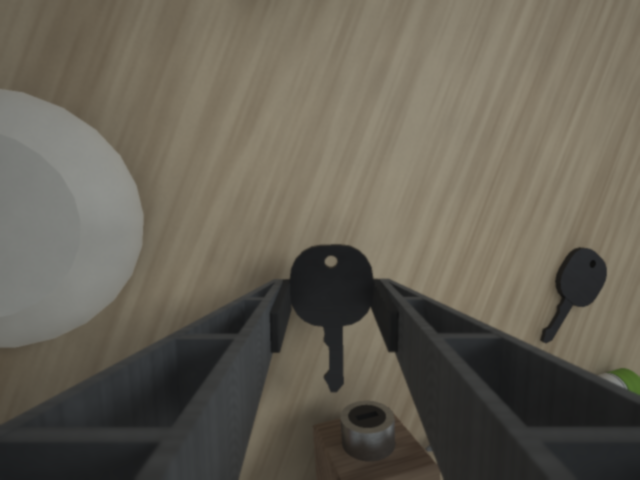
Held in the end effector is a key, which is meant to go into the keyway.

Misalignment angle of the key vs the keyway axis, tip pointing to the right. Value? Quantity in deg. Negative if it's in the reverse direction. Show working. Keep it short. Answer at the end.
Tip at (333, 391)
30 mm back along its center line: (331, 304)
If it were straight, that would be at (328, 304)
The difference has a component of 3.6 px to the right
At about 3.08 px/mm, that's 3.6 / 3.08 = 1.2 mm
Its back end leans asin(1.2 / 30) = 2° that way, so its tip points to the left
So: -2
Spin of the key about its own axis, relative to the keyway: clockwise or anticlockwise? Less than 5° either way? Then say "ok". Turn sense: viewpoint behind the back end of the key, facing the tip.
Clockwise
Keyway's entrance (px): (367, 415)
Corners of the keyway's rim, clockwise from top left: (355, 416), (375, 411), (379, 415), (358, 420)
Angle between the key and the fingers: 90°
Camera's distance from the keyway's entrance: 13.9 cm
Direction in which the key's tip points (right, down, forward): [0.02, 0.99, 0.14]
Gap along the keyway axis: 9.6 mm
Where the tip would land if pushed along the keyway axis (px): (335, 417)
